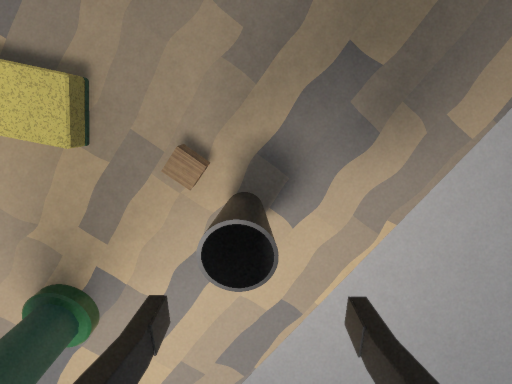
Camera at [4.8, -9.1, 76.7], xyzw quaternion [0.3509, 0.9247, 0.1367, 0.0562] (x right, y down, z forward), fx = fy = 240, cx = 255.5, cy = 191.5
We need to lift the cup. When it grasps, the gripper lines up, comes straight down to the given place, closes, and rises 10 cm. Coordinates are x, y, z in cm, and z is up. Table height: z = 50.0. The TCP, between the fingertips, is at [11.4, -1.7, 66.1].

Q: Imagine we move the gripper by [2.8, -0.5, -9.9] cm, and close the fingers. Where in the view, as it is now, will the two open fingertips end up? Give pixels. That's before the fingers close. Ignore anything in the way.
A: [182, 243] and [282, 243]

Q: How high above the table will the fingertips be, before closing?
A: 6.2 cm

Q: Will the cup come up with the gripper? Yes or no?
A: Yes

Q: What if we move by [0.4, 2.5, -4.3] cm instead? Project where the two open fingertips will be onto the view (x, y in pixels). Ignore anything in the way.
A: [211, 289] and [341, 290]
